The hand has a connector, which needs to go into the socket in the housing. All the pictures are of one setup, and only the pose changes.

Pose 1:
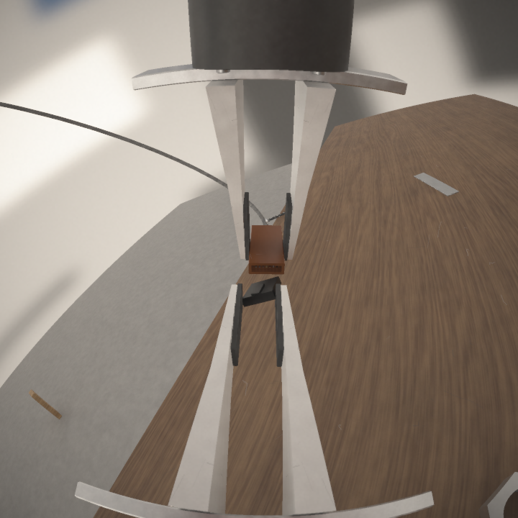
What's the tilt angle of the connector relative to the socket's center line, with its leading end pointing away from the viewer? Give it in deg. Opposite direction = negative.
14
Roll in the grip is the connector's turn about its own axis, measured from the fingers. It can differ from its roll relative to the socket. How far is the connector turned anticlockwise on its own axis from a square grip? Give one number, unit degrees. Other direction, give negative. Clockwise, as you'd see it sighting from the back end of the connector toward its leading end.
25

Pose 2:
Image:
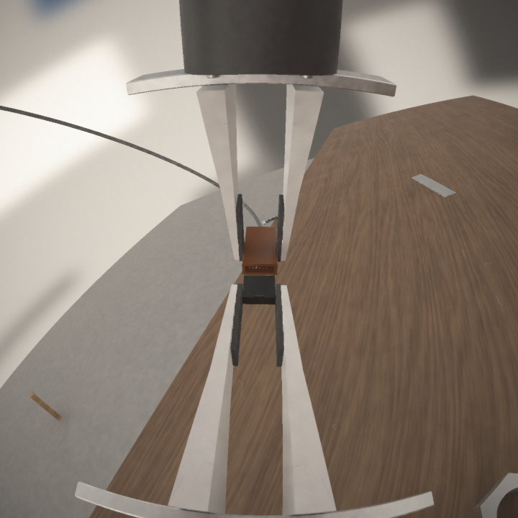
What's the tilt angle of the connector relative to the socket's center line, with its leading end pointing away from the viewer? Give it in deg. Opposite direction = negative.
0
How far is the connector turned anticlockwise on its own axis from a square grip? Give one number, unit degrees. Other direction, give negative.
0

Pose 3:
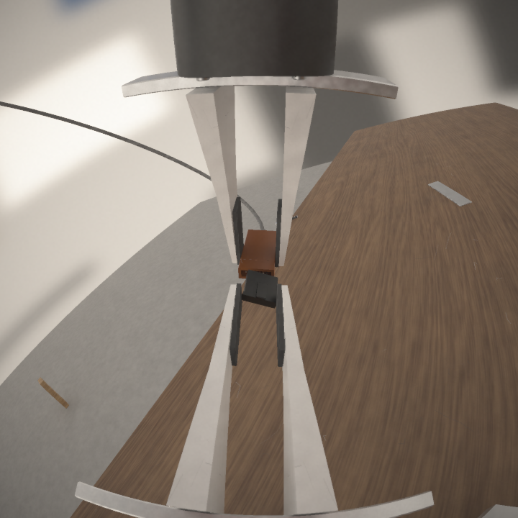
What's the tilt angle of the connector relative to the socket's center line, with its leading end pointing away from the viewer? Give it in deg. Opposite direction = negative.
-8
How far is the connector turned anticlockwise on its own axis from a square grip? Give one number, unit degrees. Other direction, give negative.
-16

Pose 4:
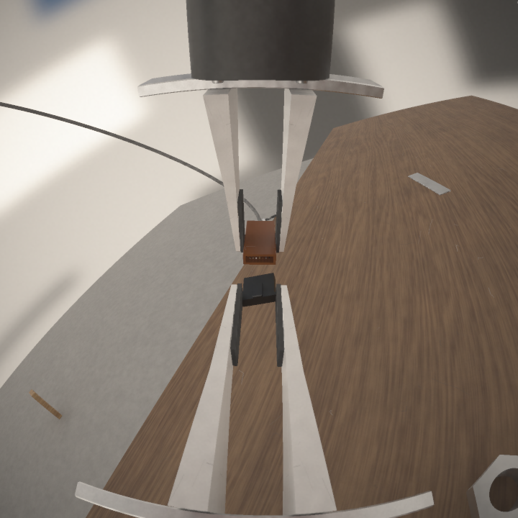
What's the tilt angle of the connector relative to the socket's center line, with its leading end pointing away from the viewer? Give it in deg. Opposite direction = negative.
0
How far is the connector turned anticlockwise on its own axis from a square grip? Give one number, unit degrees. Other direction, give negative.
14

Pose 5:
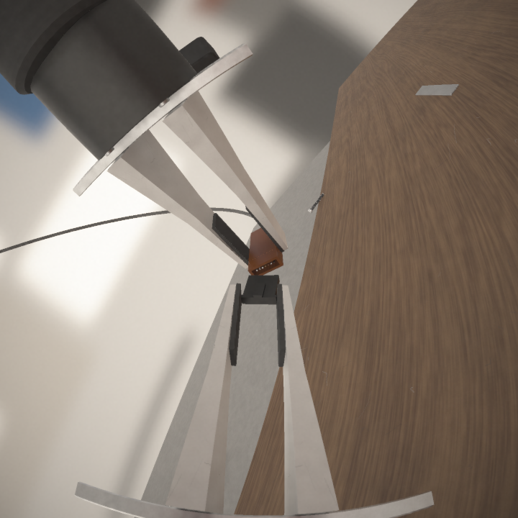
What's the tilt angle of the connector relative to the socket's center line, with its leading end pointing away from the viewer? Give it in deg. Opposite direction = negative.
-1
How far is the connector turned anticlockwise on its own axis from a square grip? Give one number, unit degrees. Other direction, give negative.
10
